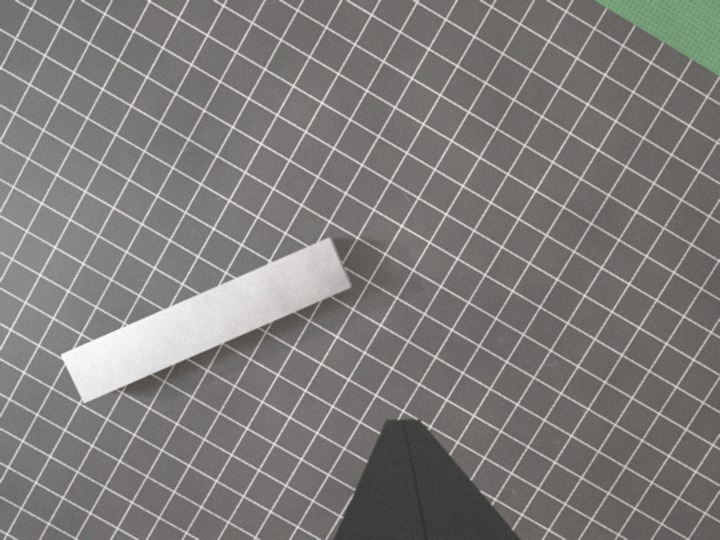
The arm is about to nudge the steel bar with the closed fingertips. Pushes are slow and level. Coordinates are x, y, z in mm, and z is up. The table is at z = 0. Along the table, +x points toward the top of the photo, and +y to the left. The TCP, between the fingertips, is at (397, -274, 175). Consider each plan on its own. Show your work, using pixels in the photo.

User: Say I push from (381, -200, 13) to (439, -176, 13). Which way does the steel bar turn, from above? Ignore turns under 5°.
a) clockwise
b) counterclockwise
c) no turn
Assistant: Center of mass: (210, 318)
Path: (261, 353) to (220, 259)
Looking along the push, its line passes 21 mm right of the center of mass.
Pushing on the right turns it counterclockwise.
Answer: b

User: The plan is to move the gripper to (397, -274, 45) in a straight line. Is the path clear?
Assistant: Path of the gripper's tip: (402, 439) to (382, 338)
Height above the table: 175 mm to 45 mm
Nothing is in the way.
Answer: Yes.
